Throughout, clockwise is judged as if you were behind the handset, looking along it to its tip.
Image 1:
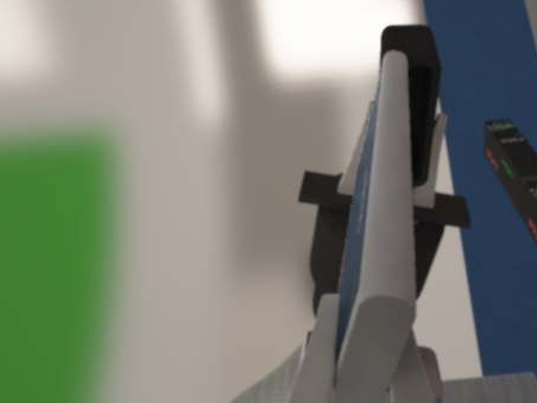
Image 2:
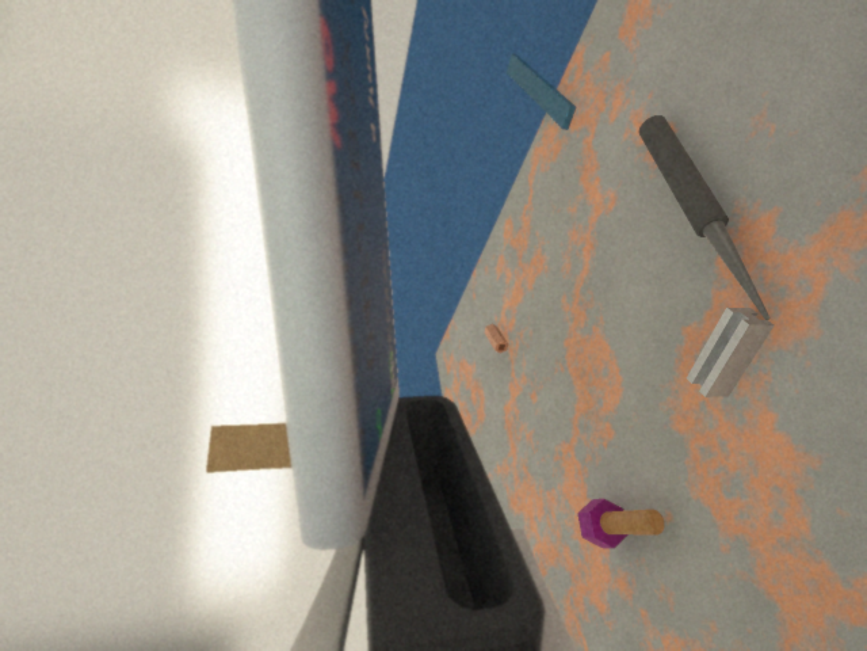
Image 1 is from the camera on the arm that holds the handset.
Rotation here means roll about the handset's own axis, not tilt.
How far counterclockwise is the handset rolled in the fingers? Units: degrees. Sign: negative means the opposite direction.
-11
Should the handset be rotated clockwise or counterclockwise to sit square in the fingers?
Counterclockwise
